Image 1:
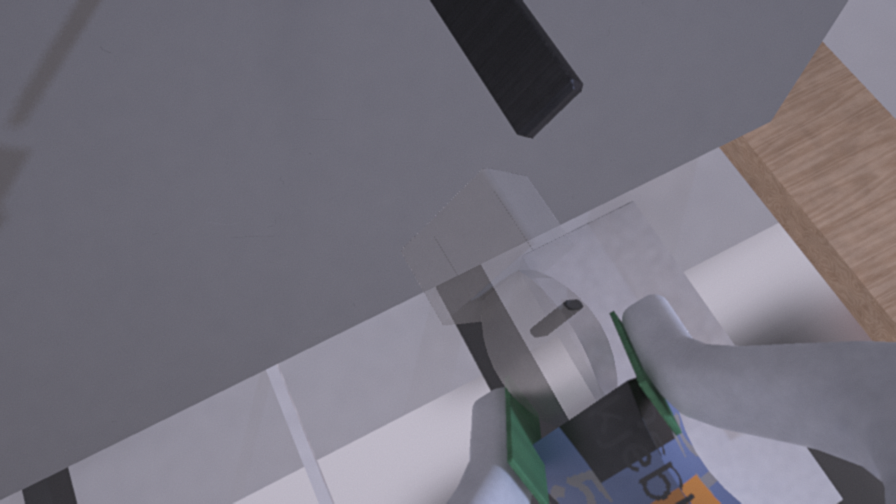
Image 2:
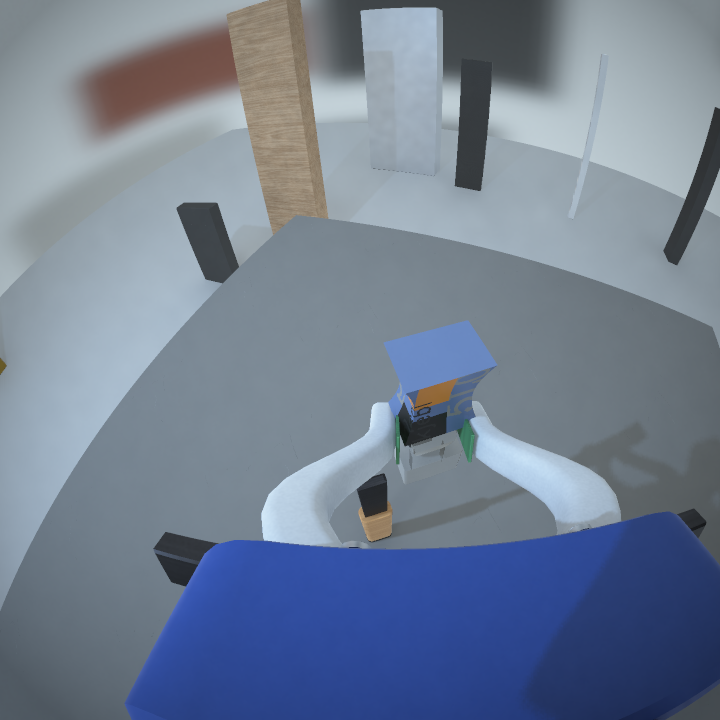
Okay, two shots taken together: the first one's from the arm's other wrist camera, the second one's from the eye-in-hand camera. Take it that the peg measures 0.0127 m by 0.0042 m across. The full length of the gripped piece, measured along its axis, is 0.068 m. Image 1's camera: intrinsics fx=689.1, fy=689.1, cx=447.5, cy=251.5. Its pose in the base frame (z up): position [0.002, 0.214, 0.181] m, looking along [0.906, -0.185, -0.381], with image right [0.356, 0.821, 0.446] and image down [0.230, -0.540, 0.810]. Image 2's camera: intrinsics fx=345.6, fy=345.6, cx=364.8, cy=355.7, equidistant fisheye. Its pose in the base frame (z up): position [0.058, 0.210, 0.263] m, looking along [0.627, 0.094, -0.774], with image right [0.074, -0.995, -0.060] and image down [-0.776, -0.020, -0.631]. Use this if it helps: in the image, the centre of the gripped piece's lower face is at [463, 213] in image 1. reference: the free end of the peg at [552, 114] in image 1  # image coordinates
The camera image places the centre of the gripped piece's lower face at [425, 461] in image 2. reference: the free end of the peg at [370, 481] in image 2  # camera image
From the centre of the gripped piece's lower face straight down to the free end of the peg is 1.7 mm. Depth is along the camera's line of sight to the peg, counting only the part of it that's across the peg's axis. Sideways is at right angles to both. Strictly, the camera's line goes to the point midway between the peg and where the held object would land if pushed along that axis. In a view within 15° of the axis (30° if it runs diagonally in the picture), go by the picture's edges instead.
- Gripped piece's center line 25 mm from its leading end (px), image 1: [538, 332]
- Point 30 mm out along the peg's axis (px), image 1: [658, 268]
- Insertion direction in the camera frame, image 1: [-0.45, -0.81, 0.38]
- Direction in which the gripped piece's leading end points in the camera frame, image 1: [-0.48, -0.79, 0.38]
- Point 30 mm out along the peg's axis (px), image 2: [366, 452]
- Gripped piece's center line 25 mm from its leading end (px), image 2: [429, 434]
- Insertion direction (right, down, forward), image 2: [0.06, 0.63, 0.77]
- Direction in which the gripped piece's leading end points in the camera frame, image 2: [0.09, 0.64, 0.76]
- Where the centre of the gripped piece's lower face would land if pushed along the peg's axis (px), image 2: [425, 463]
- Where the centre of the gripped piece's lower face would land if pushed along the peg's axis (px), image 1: [458, 205]
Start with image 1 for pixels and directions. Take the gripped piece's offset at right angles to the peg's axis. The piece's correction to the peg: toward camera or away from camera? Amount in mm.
Toward camera, 9.7 mm.
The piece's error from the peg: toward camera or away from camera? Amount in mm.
Away from camera, 9.7 mm.
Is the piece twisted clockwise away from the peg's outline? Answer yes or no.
Yes
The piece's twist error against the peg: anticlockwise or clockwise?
The twist error is clockwise.
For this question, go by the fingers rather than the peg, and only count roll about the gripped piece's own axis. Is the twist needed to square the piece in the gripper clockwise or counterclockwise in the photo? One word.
clockwise
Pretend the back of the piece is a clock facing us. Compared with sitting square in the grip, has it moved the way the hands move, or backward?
It has moved backward, 17°.
